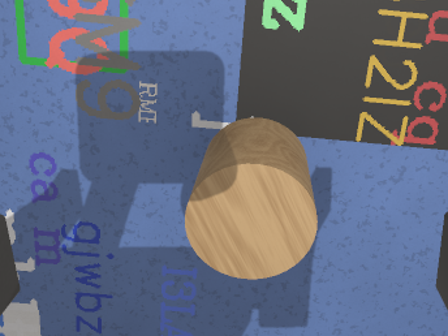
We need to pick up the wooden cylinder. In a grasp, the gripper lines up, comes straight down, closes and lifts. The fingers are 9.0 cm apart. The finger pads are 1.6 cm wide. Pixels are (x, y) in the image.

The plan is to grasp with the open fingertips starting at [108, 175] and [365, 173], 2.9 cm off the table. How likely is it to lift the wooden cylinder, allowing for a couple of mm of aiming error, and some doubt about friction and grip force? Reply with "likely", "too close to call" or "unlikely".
likely
